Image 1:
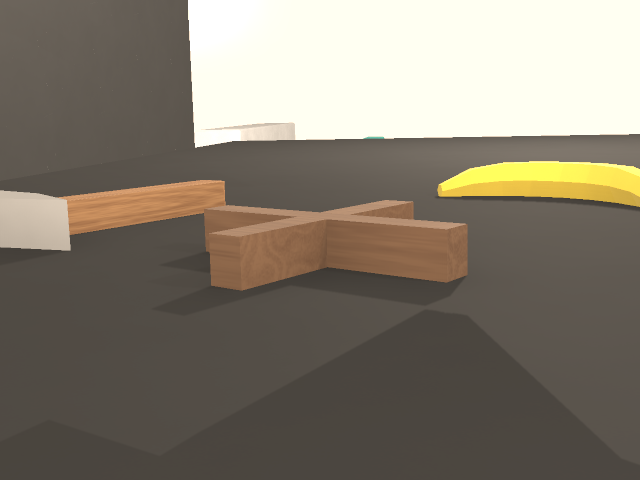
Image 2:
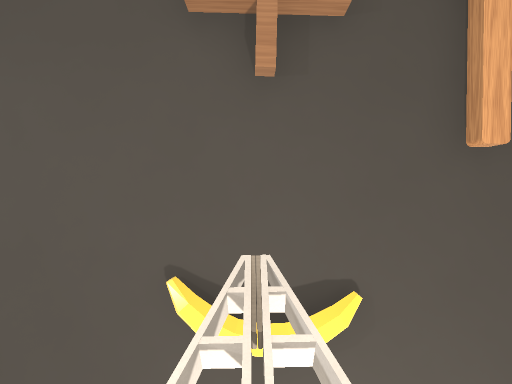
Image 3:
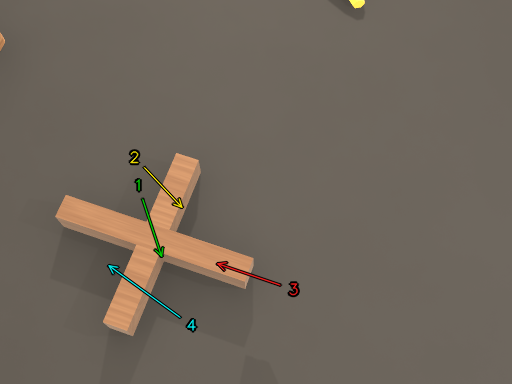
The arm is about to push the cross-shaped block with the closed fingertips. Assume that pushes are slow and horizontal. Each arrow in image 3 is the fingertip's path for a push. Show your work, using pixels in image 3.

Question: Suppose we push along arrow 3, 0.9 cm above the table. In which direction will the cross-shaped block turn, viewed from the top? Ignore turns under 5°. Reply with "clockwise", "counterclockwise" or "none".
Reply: Center of mass: [155, 241]
Path: [280, 285] to [217, 263]
The line of the push goes through the center of mass.
That leaves almost no lever to turn it.
Answer: none
